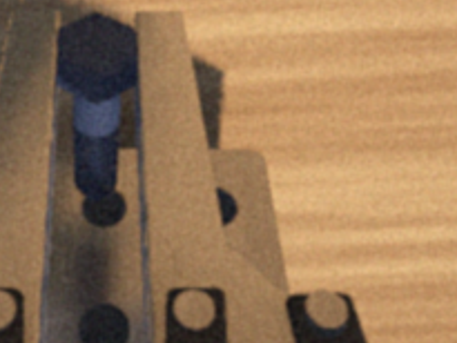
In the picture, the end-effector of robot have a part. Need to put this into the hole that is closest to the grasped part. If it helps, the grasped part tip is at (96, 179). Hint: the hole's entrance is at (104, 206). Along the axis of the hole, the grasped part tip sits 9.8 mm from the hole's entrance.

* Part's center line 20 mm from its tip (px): (96, 98)
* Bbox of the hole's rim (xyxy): [80, 186, 127, 227]
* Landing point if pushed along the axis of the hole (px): (95, 219)
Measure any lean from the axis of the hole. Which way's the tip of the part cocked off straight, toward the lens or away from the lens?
Away
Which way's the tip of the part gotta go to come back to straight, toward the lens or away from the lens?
Toward
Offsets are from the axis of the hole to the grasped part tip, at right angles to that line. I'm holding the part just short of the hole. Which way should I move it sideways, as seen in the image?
Right.
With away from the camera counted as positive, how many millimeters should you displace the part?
2.6 mm
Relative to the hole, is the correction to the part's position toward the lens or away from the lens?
Away from the lens
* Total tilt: 4°
